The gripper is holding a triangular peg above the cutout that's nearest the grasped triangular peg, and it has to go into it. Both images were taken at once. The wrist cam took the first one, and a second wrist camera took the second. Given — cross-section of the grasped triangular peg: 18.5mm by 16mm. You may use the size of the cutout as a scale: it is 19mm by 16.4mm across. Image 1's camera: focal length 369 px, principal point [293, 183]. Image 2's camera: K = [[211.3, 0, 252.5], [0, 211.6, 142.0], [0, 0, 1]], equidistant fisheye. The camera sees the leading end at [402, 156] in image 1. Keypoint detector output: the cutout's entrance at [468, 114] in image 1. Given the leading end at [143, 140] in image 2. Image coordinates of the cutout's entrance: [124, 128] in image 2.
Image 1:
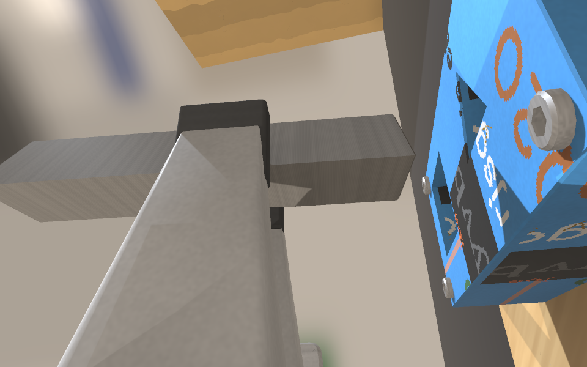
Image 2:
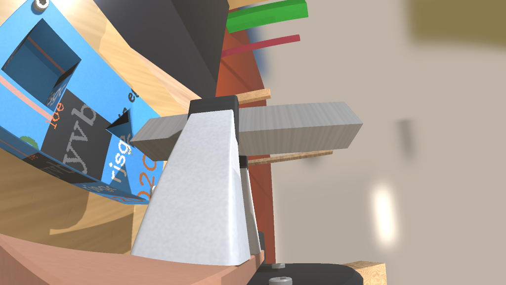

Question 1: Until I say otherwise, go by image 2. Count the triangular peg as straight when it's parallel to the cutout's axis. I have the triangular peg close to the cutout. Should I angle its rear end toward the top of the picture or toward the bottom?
Top

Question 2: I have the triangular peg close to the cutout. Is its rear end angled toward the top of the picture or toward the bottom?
Bottom

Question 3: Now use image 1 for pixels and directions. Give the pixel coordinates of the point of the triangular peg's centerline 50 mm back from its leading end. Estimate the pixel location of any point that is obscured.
[159, 173]

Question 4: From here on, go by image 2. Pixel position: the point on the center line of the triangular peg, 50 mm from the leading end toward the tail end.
[267, 130]

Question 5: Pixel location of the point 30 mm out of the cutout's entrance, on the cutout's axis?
[176, 114]

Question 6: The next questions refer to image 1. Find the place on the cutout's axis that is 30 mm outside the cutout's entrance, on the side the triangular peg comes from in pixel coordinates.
[323, 137]

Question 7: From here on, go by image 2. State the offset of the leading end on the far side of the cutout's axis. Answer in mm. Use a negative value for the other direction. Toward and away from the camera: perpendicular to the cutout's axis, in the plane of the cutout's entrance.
-4

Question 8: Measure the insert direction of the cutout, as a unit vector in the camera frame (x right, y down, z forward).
[-0.97, 0.15, 0.21]

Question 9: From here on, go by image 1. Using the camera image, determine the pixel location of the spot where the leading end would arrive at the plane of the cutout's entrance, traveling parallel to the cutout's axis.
[479, 145]

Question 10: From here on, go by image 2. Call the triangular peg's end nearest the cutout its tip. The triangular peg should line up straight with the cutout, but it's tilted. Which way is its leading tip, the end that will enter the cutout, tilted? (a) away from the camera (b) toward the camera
b

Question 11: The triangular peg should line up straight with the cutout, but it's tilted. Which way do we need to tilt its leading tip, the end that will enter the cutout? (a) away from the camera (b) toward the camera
a

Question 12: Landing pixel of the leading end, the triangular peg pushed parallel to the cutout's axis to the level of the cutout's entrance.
[121, 145]

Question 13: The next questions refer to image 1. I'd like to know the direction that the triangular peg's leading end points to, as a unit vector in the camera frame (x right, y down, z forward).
[1.00, -0.07, -0.06]
